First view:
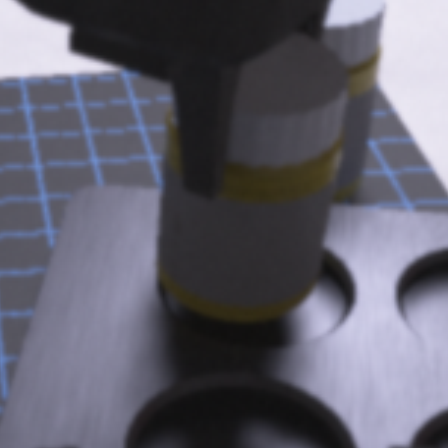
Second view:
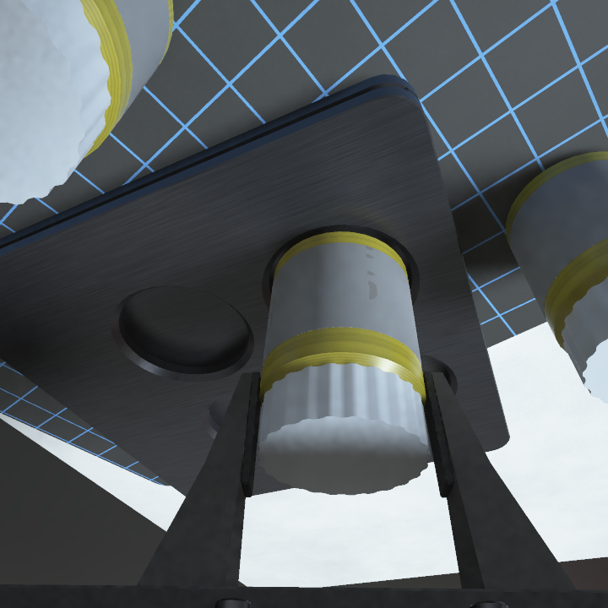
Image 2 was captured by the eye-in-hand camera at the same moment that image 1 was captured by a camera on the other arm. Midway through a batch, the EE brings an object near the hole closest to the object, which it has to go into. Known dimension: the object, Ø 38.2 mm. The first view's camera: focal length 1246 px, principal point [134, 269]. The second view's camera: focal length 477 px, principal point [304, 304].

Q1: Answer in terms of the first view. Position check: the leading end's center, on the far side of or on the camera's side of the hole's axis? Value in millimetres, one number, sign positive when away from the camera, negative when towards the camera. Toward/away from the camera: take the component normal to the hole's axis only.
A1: 1.7

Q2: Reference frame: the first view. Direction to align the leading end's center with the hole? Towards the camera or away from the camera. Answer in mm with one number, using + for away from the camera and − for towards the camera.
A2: -1.7

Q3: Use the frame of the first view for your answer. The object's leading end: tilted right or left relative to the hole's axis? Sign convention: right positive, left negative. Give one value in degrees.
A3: -2

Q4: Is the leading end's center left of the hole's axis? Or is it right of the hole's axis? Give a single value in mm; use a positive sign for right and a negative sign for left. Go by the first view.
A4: -4.9

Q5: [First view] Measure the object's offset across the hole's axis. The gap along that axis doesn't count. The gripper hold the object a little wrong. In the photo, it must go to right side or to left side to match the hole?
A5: Right side

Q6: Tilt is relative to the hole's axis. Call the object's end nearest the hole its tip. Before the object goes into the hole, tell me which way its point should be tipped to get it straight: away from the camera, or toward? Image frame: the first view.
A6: Toward
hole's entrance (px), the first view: [256, 282]
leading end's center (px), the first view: [235, 272]
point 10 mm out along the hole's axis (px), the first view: [259, 248]
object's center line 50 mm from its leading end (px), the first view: [259, 89]
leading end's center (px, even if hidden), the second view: [339, 279]
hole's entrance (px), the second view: [340, 290]
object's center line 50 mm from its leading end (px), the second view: [341, 438]
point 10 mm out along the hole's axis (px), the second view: [341, 314]
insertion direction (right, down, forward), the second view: [0.01, -0.69, 0.72]
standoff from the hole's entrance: 1.1 mm
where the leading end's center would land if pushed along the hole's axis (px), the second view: [339, 277]
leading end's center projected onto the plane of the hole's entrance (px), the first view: [235, 276]

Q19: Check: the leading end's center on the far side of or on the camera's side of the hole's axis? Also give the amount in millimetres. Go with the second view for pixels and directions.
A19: camera's side, 5.2 mm

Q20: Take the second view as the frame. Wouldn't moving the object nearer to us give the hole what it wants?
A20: No

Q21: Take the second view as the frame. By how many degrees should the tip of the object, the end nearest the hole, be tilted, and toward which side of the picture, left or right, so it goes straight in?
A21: 2° to the left

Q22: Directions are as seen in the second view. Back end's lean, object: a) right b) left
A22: b
